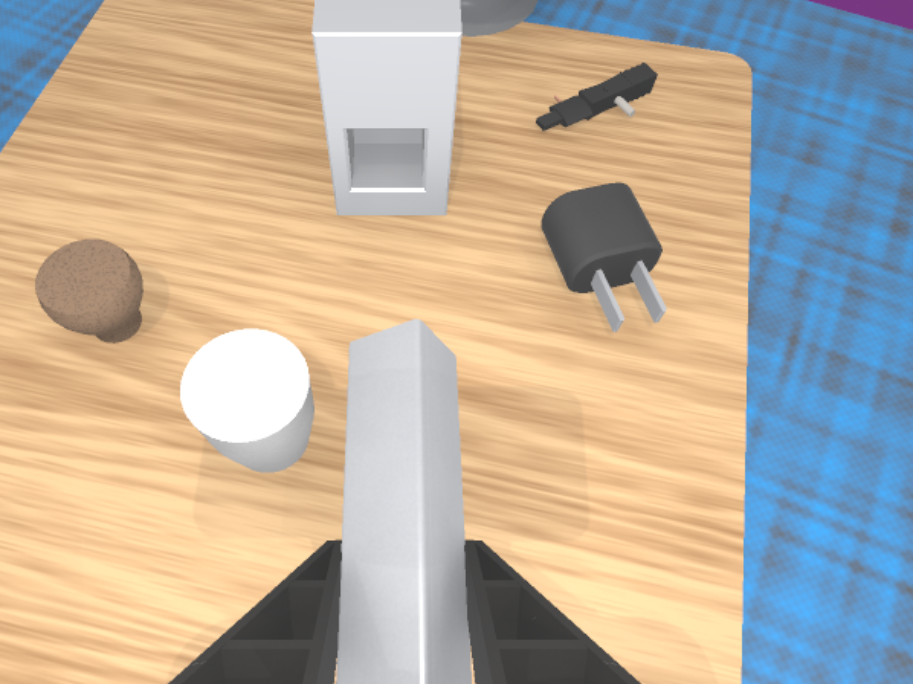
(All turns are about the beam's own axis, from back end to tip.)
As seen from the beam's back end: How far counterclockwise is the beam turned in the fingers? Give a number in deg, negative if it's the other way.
30.9
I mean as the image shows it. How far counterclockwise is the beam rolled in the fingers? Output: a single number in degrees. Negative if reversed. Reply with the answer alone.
30.9
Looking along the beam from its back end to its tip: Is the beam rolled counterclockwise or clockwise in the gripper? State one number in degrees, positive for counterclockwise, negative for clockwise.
30.9
